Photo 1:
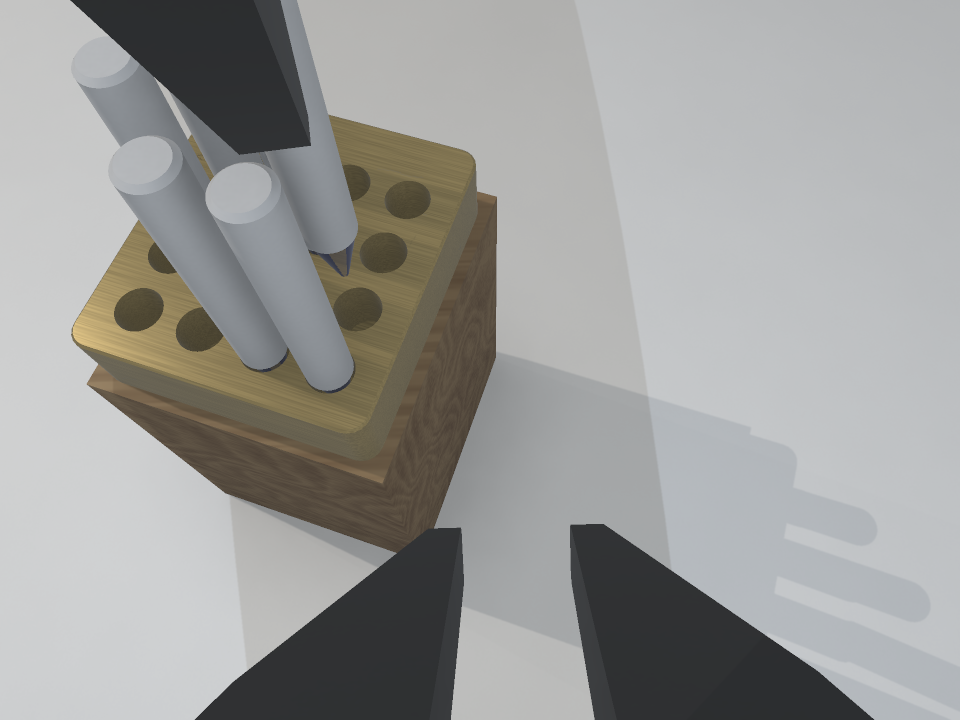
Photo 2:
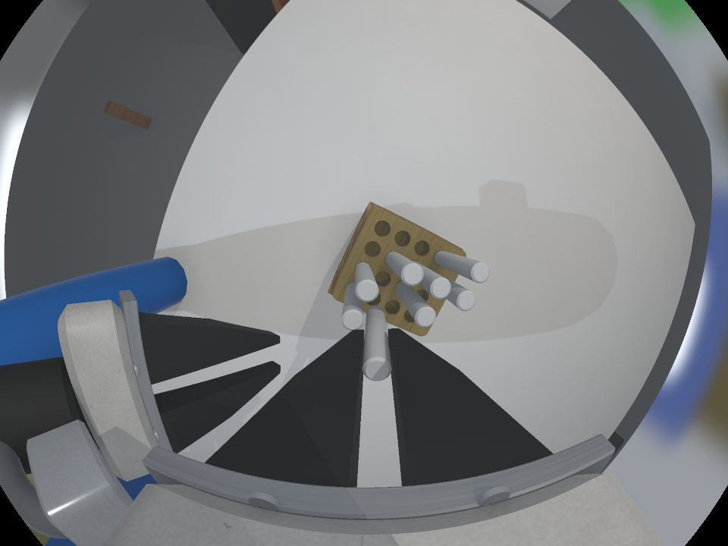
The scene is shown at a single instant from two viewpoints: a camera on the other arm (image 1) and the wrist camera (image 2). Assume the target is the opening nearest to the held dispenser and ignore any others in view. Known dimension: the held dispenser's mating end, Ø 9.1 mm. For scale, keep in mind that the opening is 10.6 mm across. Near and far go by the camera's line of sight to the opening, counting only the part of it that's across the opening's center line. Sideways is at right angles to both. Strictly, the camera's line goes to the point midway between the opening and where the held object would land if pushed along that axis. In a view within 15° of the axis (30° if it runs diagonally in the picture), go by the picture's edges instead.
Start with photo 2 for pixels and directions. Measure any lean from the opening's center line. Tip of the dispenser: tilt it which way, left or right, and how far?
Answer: 4° to the left
